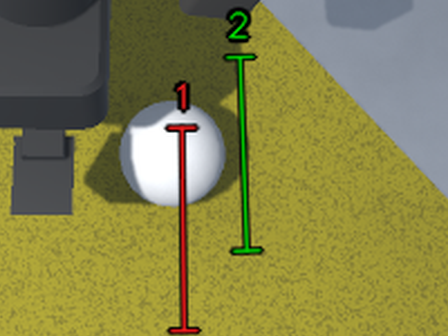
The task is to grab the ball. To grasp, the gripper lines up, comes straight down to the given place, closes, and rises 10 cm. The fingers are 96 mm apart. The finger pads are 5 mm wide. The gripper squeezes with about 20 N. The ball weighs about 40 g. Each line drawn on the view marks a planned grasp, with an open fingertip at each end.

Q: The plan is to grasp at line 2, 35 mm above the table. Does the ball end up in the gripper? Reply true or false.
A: false
